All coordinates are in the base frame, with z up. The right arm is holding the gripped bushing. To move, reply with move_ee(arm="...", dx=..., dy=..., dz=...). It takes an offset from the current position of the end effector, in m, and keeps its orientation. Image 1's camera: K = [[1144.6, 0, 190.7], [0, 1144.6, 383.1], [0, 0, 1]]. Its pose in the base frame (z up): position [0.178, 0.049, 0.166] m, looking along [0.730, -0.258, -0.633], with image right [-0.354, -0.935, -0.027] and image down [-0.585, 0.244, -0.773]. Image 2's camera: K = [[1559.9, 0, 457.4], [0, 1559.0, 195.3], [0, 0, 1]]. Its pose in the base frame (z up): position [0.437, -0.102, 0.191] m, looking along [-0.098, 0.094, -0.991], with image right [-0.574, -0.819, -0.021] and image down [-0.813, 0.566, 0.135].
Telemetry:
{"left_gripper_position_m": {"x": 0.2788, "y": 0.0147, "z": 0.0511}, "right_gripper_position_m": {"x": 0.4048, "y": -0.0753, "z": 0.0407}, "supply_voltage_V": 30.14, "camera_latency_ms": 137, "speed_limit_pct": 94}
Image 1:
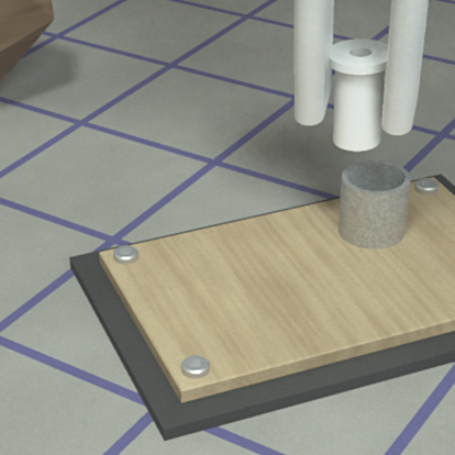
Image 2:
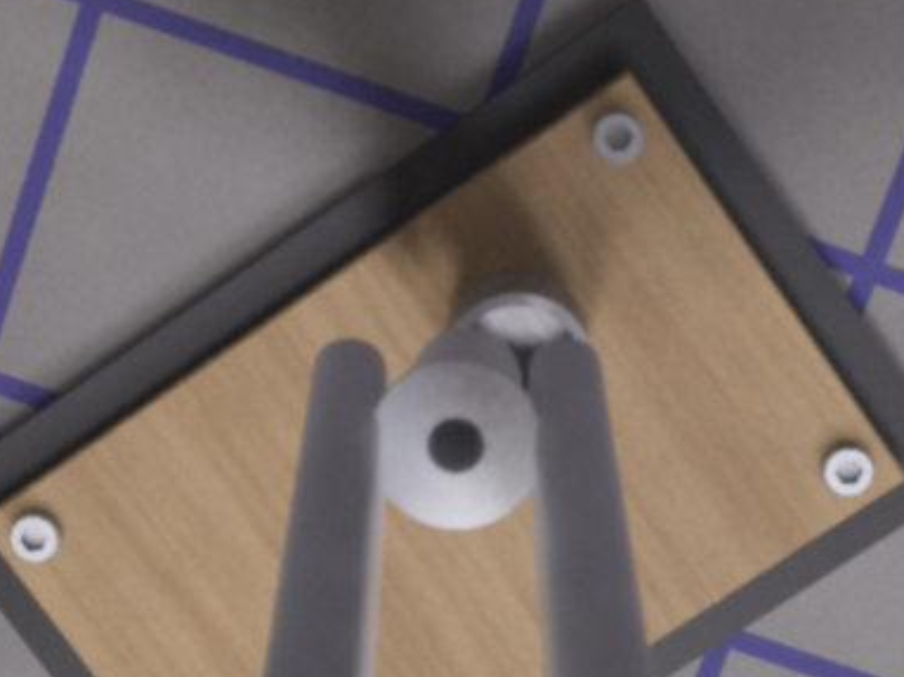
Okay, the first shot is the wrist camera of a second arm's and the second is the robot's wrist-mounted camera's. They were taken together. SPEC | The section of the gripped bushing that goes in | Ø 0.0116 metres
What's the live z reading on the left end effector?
0.0511
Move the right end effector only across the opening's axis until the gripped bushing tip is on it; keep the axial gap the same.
move_ee(arm="right", dx=-0.0040, dy=-0.0040, dz=0.0000)
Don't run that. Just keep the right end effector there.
move_ee(arm="right", dx=0.0000, dy=0.0000, dz=0.0000)
